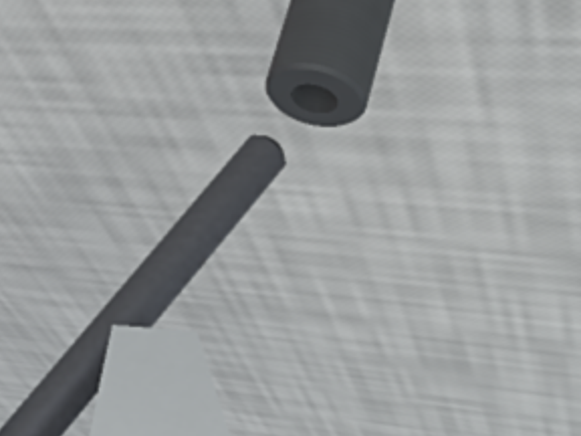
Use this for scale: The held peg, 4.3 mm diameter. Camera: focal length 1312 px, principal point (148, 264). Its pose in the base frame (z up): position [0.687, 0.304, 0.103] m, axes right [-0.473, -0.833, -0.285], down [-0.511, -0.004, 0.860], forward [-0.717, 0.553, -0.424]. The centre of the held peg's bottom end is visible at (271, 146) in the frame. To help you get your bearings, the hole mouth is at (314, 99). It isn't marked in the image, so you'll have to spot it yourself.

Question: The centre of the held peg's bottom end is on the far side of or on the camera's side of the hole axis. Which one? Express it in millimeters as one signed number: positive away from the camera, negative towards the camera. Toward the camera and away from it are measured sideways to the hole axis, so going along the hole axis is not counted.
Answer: -0.4
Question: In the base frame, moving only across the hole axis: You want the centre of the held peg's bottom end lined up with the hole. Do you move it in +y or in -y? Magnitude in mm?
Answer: -y, 1.9 mm
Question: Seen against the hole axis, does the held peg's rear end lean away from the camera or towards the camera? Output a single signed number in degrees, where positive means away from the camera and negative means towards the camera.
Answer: +1
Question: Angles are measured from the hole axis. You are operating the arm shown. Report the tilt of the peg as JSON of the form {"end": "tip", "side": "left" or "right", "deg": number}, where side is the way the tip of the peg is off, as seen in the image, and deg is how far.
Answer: {"end": "tip", "side": "right", "deg": 21}
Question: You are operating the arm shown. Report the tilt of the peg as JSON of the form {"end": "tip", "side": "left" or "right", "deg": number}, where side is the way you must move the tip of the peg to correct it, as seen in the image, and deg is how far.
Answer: {"end": "tip", "side": "left", "deg": 21}
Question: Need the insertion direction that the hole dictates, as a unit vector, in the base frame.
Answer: [0.00, 0.00, -1.00]
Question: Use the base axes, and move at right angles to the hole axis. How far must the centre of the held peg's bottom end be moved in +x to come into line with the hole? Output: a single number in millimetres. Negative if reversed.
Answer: -1.7
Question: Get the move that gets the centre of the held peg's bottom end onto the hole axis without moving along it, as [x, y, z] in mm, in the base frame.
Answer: [-1.7, -1.9, 0.0]
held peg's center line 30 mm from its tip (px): (62, 394)
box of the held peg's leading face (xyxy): [259, 135, 283, 157]
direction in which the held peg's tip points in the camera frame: [0.61, -0.71, 0.35]
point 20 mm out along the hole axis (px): (260, 286)
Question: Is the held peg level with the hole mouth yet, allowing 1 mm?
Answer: no
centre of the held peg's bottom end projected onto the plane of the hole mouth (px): (288, 89)
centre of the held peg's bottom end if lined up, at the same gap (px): (297, 156)
